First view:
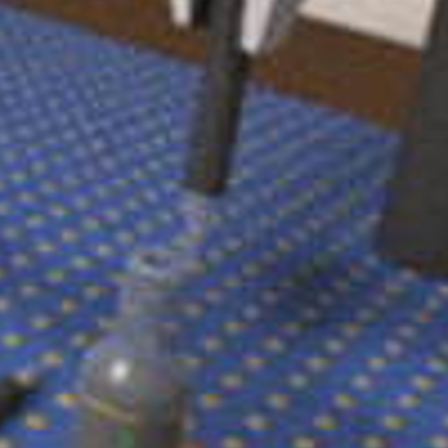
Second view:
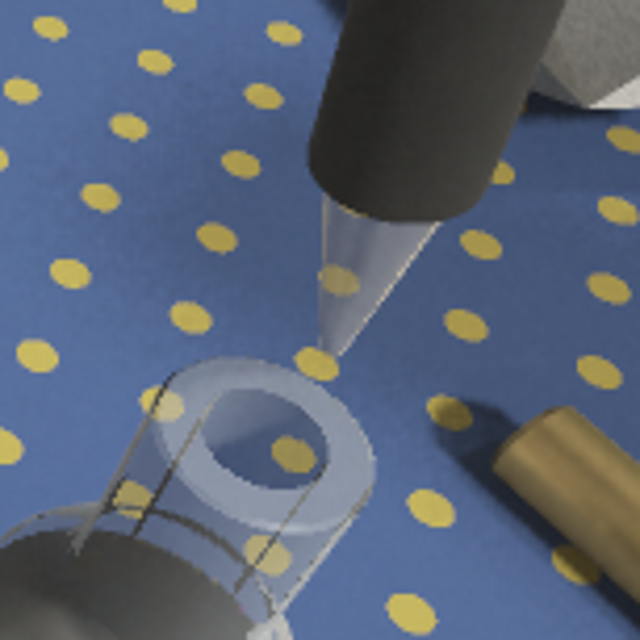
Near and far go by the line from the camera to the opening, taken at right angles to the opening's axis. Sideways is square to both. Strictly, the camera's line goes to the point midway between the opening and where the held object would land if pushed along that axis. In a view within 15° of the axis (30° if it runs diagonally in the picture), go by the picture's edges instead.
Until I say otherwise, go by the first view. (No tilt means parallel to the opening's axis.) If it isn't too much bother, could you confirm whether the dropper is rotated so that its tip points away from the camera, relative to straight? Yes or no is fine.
No

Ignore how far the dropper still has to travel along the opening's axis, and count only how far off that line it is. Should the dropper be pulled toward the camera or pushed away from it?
pushed

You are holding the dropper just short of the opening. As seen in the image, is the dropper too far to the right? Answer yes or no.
Yes

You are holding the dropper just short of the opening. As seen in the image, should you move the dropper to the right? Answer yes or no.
No

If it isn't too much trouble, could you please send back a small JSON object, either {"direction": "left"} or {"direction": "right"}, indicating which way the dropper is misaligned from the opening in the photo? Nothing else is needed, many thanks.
{"direction": "right"}
